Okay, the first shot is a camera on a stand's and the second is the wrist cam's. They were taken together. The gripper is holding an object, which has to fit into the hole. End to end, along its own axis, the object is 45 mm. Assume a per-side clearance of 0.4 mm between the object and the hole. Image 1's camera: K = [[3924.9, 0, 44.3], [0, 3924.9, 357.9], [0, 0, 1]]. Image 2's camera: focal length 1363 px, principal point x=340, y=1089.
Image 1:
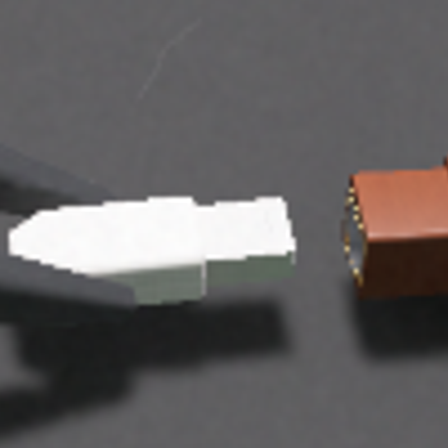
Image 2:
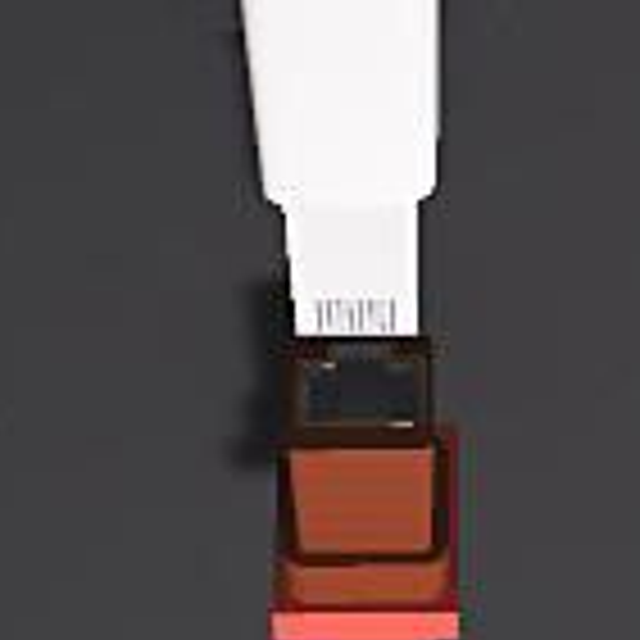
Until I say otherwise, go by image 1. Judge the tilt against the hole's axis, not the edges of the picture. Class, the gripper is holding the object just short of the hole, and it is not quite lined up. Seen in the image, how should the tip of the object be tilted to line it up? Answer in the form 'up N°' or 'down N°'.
down 2°
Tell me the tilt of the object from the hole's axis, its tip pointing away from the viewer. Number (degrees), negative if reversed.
-1
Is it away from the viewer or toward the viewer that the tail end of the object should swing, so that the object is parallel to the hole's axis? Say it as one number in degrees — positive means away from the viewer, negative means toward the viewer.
-1
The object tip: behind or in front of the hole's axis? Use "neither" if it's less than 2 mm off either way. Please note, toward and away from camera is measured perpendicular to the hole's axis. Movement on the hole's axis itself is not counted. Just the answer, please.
neither
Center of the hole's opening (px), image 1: x=354, y=236
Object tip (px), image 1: x=288, y=237
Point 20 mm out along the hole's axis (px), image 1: x=234, y=244
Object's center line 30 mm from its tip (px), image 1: x=106, y=256
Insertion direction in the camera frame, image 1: [0.99, -0.06, 0.12]
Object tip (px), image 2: x=358, y=310
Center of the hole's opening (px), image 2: x=361, y=392
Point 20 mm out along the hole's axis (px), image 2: x=354, y=223
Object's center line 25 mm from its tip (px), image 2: x=344, y=41
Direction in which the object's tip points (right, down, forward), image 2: [0.06, 0.33, 0.94]
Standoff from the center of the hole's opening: 1.11 cm
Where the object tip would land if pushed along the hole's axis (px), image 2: x=361, y=397
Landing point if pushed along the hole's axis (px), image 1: x=355, y=233
